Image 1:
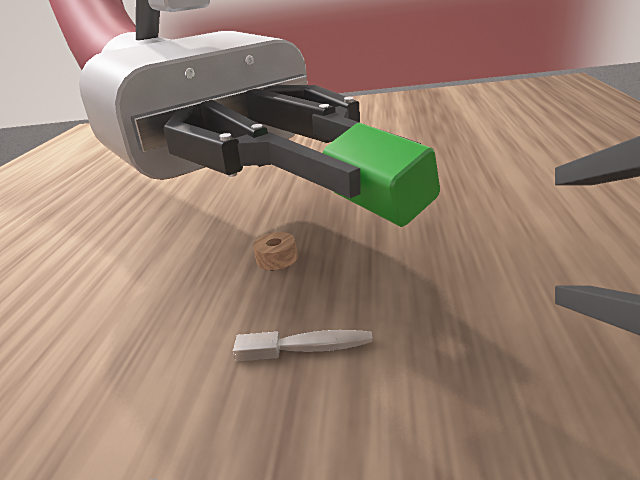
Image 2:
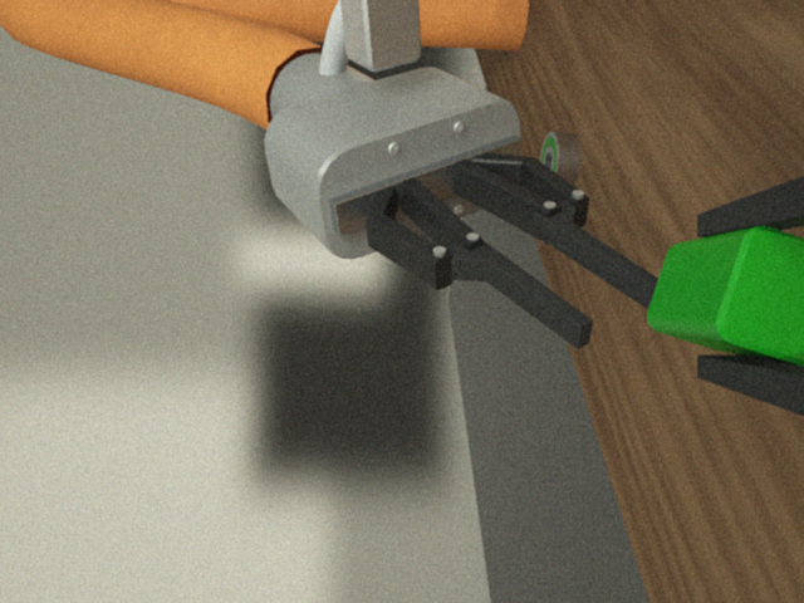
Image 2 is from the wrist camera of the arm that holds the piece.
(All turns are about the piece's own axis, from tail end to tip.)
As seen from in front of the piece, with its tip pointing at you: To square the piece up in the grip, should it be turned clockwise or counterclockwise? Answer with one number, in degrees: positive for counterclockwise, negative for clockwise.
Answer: -18
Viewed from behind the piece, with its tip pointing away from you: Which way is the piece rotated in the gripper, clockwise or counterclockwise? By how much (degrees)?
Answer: Clockwise, 18°
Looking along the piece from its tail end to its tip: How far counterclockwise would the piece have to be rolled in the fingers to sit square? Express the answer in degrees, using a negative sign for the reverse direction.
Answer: 18
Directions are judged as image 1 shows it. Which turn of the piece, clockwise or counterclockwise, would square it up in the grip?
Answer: Clockwise
